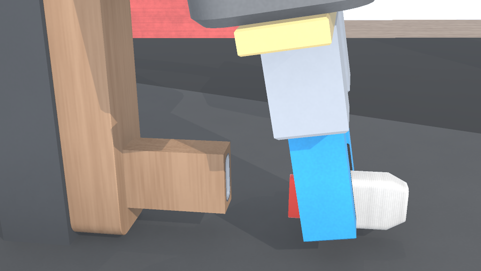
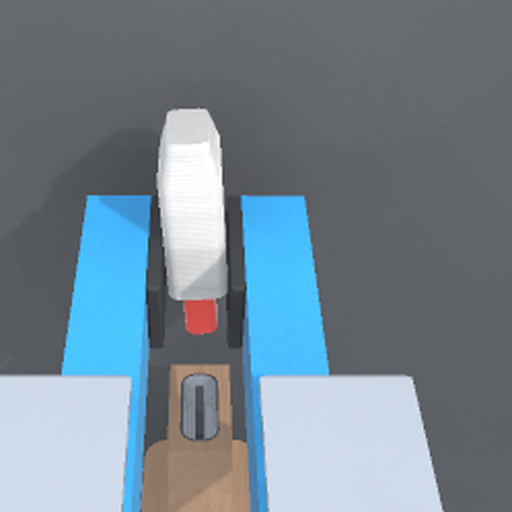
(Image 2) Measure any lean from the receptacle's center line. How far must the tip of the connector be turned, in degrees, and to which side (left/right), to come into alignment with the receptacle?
4 degrees, left

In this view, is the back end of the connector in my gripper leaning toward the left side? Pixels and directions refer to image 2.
Yes

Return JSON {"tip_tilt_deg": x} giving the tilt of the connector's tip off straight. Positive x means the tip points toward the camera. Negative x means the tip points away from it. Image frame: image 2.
{"tip_tilt_deg": 2}

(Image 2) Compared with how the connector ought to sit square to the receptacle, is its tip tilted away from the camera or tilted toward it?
Toward it

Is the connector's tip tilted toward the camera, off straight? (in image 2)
Yes.

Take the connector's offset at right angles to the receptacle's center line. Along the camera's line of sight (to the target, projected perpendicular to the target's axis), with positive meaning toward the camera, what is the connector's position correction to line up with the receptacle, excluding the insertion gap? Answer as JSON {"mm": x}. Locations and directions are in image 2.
{"mm": 5}
